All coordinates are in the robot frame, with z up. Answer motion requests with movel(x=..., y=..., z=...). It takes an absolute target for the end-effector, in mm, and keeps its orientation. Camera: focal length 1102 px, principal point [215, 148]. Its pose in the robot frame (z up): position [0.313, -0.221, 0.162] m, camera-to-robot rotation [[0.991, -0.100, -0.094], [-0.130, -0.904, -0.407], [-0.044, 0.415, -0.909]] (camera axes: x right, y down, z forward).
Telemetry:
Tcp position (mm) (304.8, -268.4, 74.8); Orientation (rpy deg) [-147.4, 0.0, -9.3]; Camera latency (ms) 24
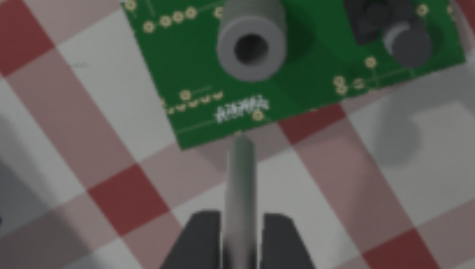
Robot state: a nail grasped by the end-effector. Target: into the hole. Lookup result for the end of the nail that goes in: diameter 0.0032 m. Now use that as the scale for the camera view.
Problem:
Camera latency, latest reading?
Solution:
24 ms

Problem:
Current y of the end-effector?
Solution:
-268.4

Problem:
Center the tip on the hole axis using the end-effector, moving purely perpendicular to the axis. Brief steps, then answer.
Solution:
Now at (304.8, -268.4, 74.8)
Move by (0.6, -0.1, 0.0)
x: 304.8 + 0.6 = 305.4
y: -268.4 - 0.1 = -268.5
z: 74.8 + 0.0 = 74.8
So: movel(x=305.4, y=-268.5, z=74.8)
